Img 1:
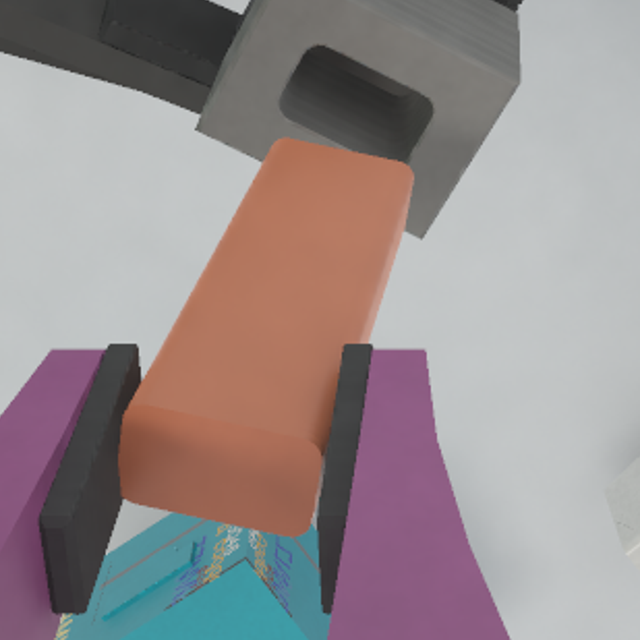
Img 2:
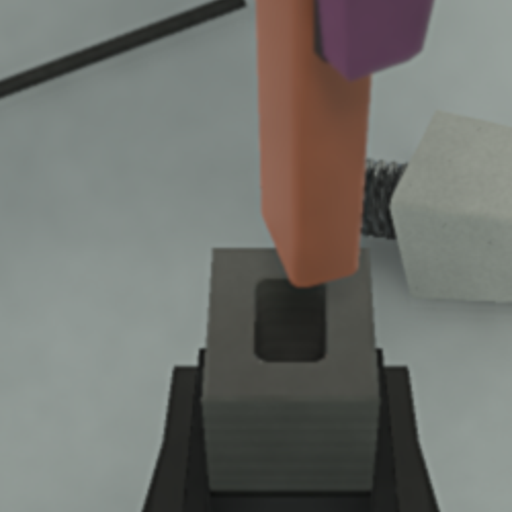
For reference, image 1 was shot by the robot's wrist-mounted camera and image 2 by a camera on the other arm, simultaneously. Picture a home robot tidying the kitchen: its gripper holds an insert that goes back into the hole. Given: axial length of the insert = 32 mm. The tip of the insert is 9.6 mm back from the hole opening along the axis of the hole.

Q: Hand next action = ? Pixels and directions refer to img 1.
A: Tilt the insert's rear end 6° right, pivoting on its tip. Twist it 19° clockwise, as seen from its rear end. Shift the insert 2 mm closer to the camera. Then push it straight in.
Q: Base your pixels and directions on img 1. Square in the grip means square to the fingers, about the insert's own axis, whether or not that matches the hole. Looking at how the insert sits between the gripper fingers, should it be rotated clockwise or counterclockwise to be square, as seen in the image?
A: Counterclockwise
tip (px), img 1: [338, 188]
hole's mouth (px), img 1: [355, 108]
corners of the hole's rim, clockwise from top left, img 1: [311, 39], [440, 105], [398, 174], [271, 112]
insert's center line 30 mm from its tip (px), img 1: [228, 446]
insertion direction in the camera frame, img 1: [0.01, -0.42, 0.91]
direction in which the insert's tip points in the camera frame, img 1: [0.10, -0.37, 0.92]
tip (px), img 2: [308, 238]
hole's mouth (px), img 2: [290, 317]
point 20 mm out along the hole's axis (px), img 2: [290, 146]
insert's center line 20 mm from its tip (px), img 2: [312, 58]
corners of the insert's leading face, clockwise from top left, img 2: [257, 206], [322, 190], [362, 272], [294, 290]
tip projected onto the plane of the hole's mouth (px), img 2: [307, 314]
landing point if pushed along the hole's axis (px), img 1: [350, 127]
